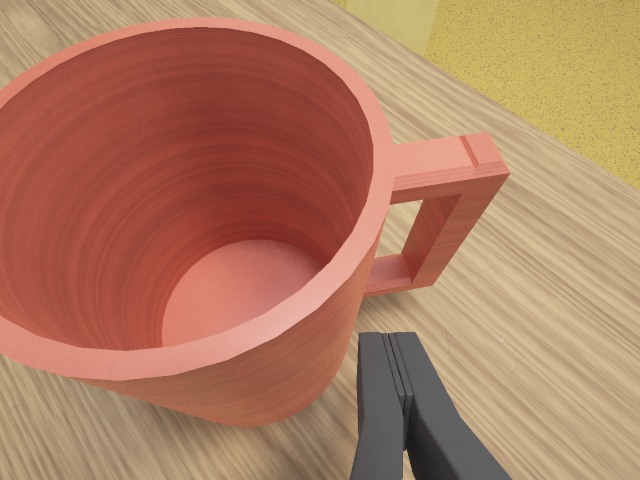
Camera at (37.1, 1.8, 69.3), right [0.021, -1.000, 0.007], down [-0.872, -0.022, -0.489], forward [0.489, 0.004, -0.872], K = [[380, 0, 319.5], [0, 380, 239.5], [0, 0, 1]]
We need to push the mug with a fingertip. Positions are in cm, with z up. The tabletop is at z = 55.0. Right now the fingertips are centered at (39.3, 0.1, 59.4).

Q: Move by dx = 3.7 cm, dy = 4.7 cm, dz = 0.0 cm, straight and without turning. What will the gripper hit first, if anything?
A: The mug

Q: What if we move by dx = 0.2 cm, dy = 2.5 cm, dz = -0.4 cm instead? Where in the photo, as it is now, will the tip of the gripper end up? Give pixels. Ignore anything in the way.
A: (287, 353)

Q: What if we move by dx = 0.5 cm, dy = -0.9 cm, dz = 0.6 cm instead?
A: (422, 333)

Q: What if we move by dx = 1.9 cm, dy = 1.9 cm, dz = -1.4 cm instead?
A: (312, 304)

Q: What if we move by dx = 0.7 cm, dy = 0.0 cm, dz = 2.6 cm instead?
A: (403, 293)

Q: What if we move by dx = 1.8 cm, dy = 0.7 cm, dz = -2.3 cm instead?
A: (348, 316)
